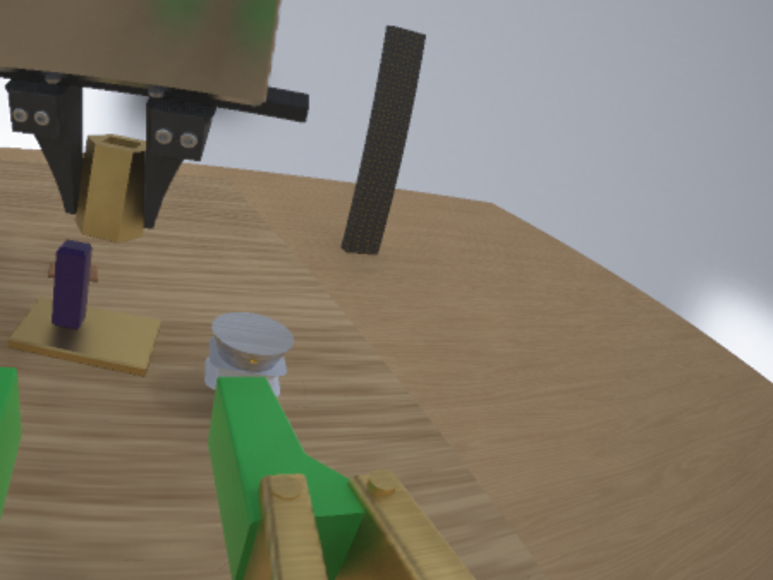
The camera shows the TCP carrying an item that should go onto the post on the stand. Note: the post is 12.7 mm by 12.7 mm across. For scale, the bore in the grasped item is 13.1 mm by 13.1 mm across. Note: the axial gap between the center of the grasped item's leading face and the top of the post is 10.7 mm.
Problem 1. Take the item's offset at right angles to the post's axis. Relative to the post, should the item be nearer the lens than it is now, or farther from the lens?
Farther
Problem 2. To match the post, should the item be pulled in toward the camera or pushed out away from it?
Pushed out
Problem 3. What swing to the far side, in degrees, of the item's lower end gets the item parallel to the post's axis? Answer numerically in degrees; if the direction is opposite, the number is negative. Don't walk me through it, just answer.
-1
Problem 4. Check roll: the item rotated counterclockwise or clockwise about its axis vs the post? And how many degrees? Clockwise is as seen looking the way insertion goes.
3 degrees clockwise
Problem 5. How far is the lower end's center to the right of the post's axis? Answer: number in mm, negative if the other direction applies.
12.7
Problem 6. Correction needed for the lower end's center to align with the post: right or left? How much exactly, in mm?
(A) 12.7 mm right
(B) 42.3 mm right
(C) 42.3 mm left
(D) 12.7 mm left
D
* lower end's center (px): [108, 229]
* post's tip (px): [75, 244]
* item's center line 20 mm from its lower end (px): [115, 181]
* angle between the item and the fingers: 23 degrees
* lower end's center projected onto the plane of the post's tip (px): [105, 253]
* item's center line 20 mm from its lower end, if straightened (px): [113, 180]
